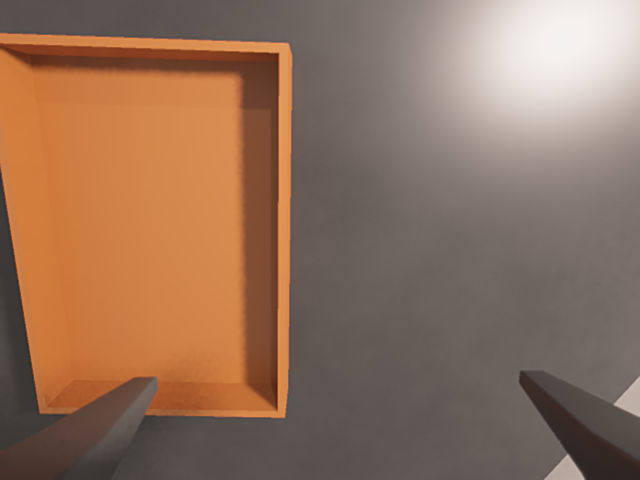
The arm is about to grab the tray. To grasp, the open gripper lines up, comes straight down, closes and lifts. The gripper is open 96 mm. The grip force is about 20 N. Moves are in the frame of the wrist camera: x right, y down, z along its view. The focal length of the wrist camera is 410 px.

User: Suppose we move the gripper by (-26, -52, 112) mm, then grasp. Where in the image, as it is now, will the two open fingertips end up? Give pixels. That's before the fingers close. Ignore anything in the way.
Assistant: (192, 212) and (370, 210)

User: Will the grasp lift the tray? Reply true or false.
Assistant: true
